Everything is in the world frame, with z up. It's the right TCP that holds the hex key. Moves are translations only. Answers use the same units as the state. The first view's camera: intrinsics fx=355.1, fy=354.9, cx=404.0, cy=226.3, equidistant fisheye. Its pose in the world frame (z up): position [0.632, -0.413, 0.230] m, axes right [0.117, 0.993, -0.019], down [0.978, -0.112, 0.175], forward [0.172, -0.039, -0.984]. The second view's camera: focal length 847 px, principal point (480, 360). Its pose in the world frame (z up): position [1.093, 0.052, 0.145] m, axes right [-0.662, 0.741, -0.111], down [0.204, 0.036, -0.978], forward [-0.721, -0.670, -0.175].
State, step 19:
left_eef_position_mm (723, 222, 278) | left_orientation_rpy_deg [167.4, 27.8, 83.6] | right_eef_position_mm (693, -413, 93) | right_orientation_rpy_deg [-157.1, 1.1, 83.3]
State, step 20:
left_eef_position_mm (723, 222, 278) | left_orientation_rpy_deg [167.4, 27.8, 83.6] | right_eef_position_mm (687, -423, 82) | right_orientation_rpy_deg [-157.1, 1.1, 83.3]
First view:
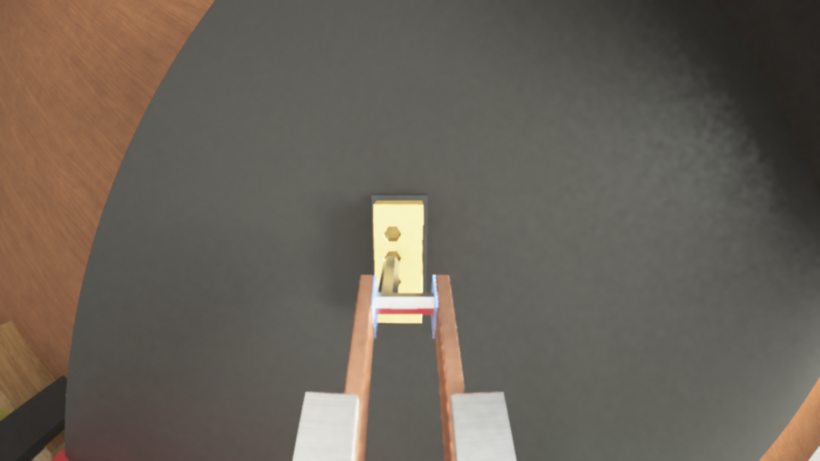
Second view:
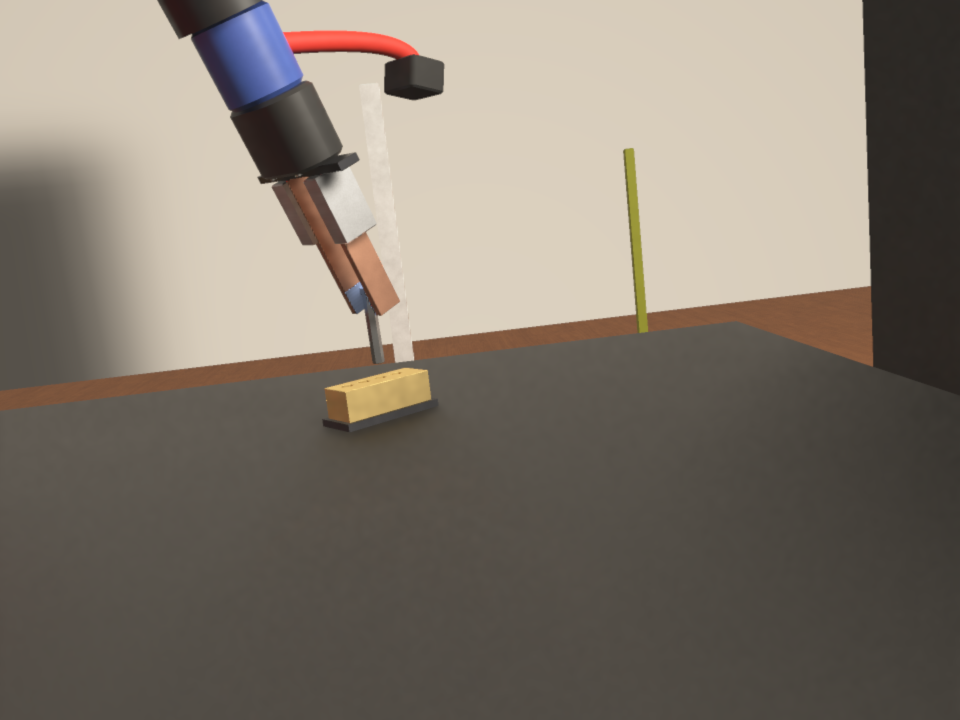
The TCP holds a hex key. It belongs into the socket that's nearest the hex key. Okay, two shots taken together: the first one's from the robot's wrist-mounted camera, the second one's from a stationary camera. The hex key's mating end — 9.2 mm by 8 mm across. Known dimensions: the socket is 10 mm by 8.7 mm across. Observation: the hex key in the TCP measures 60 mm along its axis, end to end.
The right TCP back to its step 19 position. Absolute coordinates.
(693, -413, 93)
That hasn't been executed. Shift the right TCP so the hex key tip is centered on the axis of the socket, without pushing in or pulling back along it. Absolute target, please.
(688, -423, 82)
